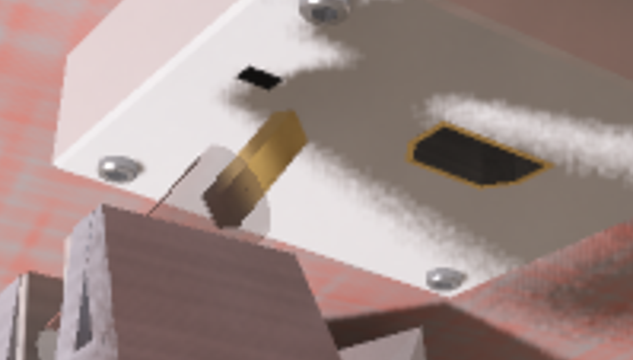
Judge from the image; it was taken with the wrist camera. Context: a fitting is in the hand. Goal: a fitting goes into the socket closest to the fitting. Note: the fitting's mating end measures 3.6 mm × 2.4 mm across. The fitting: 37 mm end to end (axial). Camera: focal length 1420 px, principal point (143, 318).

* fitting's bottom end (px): (291, 126)
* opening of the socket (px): (259, 78)
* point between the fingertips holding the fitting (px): (141, 275)
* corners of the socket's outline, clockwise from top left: (234, 77), (249, 65), (284, 79), (269, 90)
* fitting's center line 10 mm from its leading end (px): (241, 185)
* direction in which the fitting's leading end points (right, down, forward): [0.51, -0.62, 0.60]
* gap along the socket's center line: 3 mm
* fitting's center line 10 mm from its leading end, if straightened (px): (284, 221)
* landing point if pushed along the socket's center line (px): (293, 96)
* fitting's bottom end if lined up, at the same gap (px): (256, 108)
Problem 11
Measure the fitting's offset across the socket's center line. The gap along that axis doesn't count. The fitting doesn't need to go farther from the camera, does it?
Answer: No, it doesn't.
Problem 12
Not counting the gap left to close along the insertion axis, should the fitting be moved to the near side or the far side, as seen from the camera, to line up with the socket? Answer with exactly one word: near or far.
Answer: near
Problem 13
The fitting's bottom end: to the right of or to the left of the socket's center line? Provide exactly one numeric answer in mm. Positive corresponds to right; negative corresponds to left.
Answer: +3
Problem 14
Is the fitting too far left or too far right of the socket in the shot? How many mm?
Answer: Right, 3 mm
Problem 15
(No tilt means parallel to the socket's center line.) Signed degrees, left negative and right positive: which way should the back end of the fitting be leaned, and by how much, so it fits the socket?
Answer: +24.4°
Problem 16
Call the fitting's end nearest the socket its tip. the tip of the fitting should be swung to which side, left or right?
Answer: left
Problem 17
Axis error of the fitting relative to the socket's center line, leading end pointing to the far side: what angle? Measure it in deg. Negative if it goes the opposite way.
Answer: +23.0
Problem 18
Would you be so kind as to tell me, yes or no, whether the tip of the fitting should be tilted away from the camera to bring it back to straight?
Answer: No
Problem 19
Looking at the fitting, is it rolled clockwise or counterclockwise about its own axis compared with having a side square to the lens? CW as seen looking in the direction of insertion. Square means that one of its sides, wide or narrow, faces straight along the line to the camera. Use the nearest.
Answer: clockwise
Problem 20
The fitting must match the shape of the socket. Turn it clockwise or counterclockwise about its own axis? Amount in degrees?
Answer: Unclear from this view: somewhere between 5.0° clockwise and 33.0° counterclockwise. I'd look again from closer, or from another side.
